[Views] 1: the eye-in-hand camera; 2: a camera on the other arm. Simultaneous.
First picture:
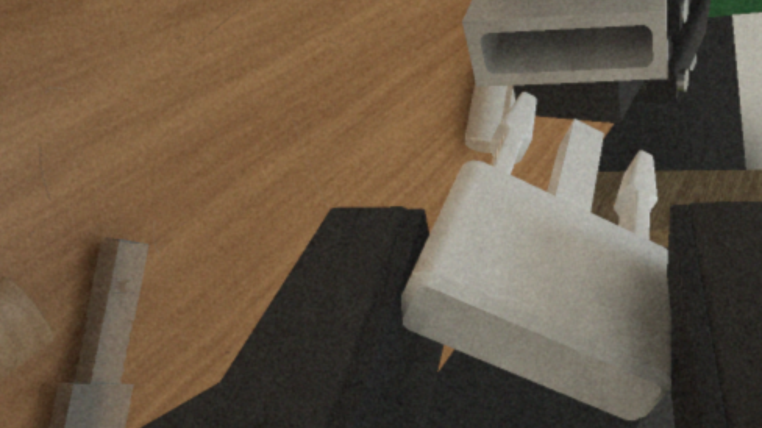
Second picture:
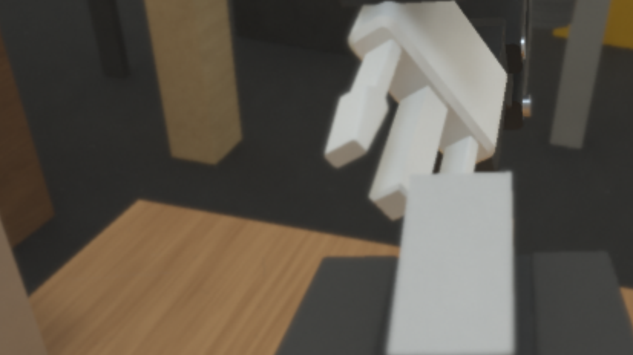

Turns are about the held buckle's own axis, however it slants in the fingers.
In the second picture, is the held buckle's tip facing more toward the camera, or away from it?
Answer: toward

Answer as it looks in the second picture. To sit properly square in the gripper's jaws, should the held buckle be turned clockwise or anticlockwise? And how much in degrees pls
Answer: clockwise, 28°

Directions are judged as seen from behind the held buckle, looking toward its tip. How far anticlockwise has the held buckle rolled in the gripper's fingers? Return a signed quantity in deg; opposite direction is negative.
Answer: -28

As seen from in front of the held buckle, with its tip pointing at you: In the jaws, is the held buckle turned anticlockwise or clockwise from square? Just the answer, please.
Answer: anticlockwise

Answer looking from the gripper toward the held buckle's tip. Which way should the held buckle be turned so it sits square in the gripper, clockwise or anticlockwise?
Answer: anticlockwise
